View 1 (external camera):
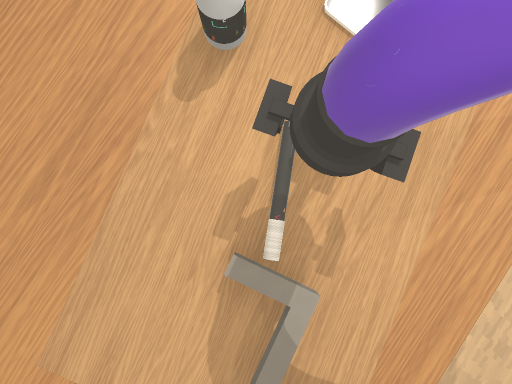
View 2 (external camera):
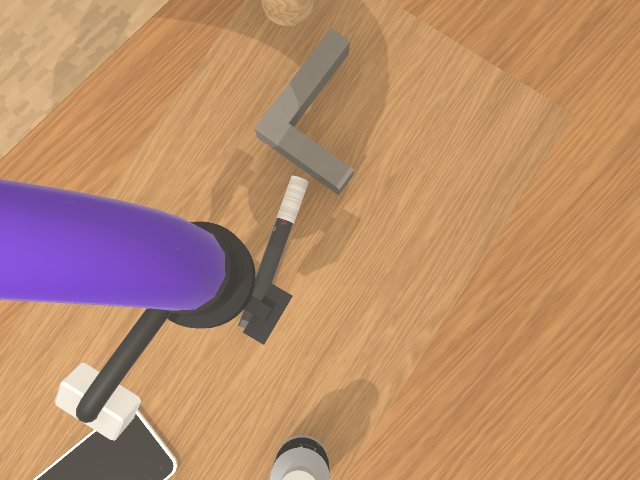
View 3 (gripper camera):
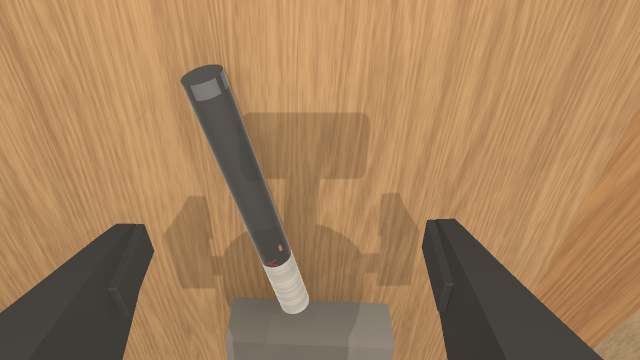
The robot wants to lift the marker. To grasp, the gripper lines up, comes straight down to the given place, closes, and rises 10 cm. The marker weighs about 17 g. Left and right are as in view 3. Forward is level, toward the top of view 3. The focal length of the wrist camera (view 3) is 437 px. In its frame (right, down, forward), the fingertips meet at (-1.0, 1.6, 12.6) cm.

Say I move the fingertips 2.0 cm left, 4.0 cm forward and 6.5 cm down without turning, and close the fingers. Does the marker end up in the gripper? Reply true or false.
false
